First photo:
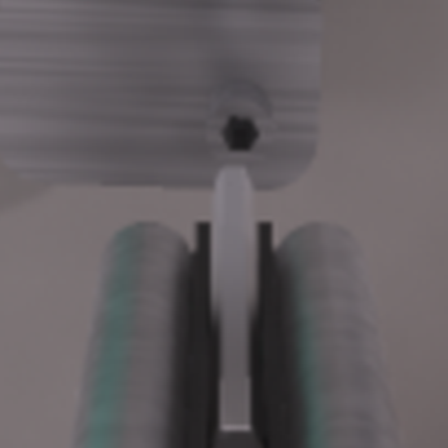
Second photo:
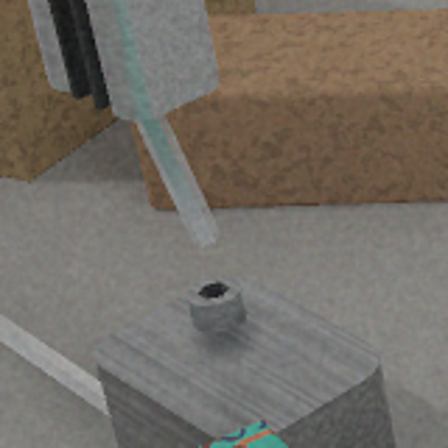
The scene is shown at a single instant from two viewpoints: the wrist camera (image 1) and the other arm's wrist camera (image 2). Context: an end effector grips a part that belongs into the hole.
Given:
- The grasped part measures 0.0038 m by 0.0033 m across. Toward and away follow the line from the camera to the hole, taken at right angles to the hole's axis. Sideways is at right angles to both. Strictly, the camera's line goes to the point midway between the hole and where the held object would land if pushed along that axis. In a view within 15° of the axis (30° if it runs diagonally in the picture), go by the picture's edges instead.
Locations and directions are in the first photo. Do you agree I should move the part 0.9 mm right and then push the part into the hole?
No. Swing the part's back end 11.8° away from the camera, pivoting on its tip. Roll it 2.1° clockwise, as seen from its back end. Then make that move, and guide it straight in.
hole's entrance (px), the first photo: [240, 133]
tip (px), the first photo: [233, 183]
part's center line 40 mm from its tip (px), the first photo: [234, 398]
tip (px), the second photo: [207, 238]
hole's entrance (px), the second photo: [213, 290]
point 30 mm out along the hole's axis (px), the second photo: [171, 103]
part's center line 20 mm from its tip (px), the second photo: [154, 127]
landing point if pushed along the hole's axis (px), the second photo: [219, 291]
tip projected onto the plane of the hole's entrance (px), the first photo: [232, 136]

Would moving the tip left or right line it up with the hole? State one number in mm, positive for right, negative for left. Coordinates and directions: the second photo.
-0.7
